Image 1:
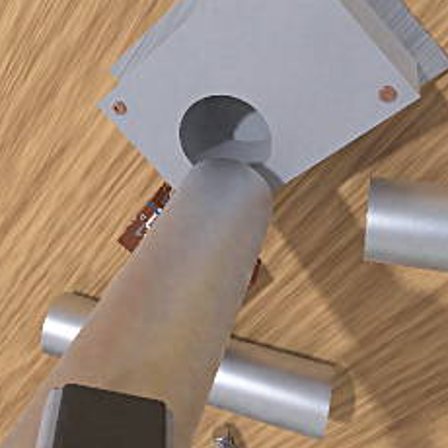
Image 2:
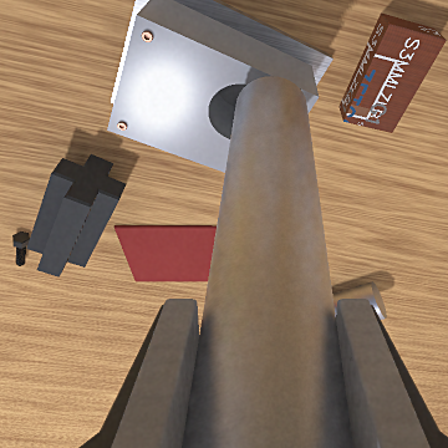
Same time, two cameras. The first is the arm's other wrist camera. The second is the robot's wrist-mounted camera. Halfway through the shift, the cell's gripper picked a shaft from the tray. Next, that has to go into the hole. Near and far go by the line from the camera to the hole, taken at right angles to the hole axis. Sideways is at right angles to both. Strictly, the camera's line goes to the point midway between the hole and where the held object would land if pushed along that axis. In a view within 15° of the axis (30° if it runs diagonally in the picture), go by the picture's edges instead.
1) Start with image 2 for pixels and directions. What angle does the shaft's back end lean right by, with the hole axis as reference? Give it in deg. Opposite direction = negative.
-1
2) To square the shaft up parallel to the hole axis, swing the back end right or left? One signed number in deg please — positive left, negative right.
-1
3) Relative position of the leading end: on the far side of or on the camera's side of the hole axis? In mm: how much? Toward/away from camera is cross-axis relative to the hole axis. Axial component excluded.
8.7 mm to the camera's side
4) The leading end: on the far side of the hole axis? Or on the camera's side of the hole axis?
camera's side
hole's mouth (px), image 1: (224, 139)
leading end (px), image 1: (226, 200)
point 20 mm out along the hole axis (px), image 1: (204, 172)
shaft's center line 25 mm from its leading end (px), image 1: (200, 251)
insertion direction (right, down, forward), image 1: [0.33, -0.40, 0.86]
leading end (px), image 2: (271, 108)
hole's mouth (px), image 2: (241, 114)
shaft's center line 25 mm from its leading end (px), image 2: (270, 149)
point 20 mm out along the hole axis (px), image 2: (238, 142)
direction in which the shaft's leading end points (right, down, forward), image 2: [0.03, -0.63, 0.77]
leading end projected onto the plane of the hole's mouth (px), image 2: (271, 96)
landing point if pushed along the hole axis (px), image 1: (234, 184)
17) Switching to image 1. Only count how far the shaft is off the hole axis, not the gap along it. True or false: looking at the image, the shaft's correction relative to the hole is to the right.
False
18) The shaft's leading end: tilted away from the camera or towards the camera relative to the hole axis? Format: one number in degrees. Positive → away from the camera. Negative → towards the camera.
1
